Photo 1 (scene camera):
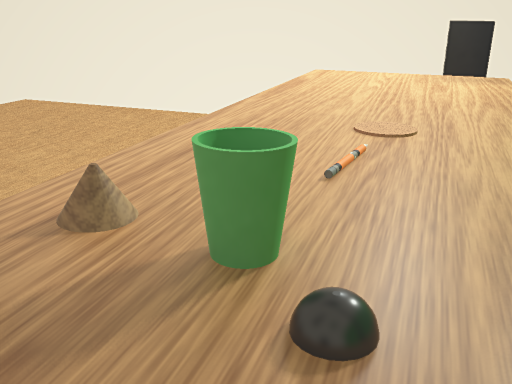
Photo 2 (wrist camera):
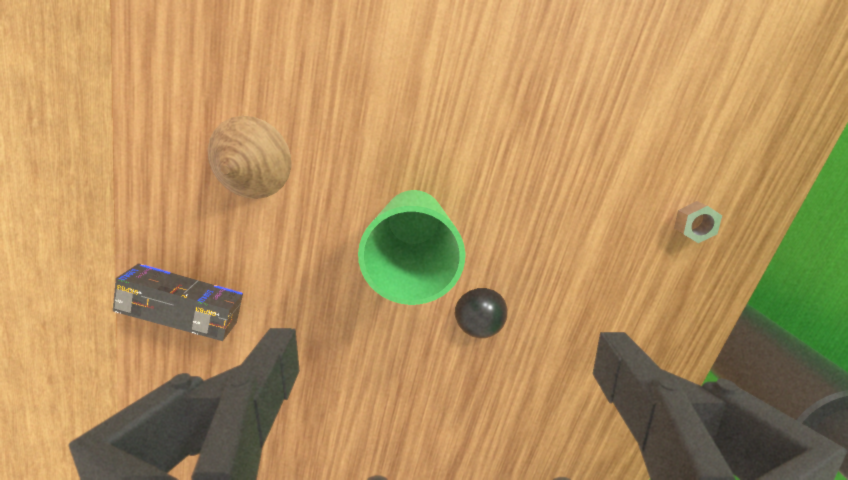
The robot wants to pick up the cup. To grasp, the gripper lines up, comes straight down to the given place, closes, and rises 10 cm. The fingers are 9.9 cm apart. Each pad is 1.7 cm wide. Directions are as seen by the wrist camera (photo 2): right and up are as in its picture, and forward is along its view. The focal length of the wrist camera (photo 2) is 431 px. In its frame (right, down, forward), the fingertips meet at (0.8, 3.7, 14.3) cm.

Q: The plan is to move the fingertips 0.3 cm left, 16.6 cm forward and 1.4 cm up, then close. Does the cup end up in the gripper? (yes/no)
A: no

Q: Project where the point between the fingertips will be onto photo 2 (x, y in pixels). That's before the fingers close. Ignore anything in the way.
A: (430, 272)

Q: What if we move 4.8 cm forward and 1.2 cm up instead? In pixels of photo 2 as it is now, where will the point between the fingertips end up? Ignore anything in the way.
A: (441, 296)

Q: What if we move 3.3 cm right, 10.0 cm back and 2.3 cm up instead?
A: (837, 383)

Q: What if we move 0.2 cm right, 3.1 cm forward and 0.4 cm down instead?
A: (447, 342)

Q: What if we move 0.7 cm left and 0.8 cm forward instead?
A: (425, 345)

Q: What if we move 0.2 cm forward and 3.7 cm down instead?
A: (447, 459)

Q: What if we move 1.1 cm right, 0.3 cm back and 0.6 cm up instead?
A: (480, 337)

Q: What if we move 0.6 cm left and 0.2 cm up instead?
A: (429, 345)

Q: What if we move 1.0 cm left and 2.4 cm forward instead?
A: (417, 335)
